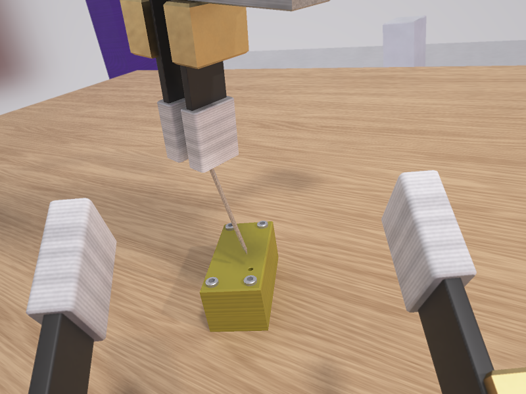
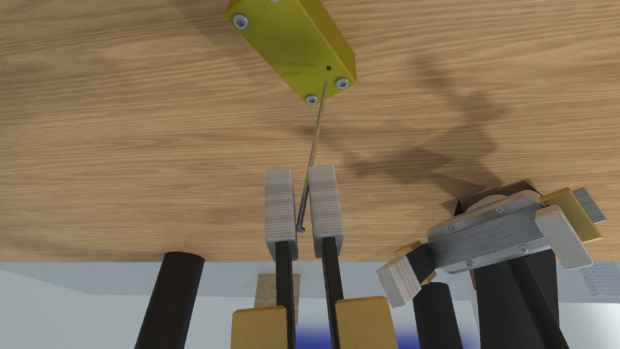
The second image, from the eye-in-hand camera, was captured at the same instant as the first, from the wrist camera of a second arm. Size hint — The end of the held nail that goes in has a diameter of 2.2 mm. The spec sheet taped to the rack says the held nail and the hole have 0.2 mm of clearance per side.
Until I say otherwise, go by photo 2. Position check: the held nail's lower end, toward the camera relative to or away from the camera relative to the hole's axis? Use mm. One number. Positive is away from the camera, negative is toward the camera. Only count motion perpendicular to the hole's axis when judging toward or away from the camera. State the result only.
-0.2

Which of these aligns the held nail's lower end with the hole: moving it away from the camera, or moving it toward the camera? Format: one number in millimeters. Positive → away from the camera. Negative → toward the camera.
0.2

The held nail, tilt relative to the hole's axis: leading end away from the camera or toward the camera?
toward

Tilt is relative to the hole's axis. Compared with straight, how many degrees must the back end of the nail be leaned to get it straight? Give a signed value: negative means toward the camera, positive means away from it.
-7°

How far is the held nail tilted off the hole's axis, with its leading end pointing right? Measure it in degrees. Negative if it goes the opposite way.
7

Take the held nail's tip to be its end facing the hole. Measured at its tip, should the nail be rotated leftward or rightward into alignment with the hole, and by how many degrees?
Leftward, 7°
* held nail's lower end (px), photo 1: (247, 254)
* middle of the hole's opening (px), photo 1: (250, 268)
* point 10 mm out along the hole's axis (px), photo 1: (247, 252)
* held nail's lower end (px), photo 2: (327, 79)
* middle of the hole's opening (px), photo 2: (328, 68)
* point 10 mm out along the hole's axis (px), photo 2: (328, 81)
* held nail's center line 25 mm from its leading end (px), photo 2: (319, 121)
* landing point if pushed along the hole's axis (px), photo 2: (327, 68)
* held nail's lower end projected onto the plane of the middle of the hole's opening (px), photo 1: (249, 268)

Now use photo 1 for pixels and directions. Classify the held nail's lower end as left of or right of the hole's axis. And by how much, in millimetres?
0.3 mm left
